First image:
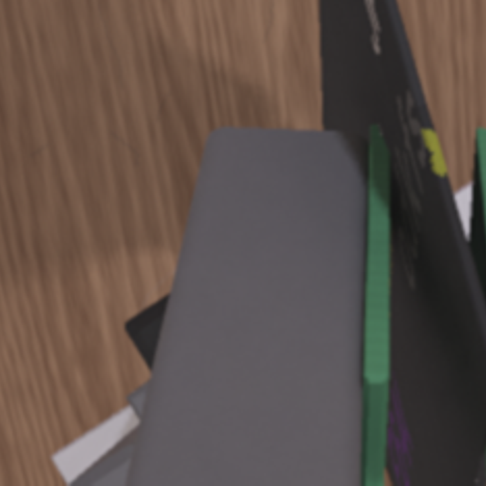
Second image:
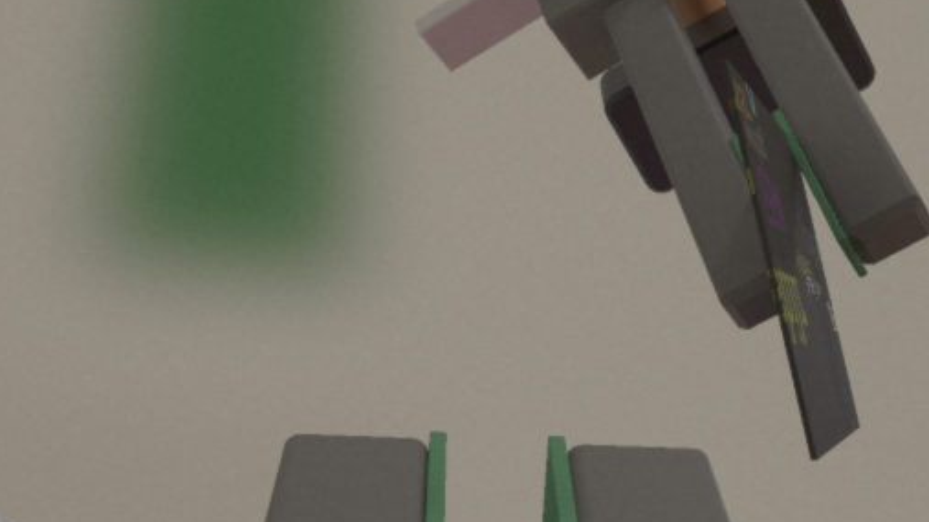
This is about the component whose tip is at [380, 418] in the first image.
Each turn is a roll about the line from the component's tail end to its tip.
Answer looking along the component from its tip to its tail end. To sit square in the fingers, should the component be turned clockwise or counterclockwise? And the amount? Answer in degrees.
Counterclockwise, 15 degrees
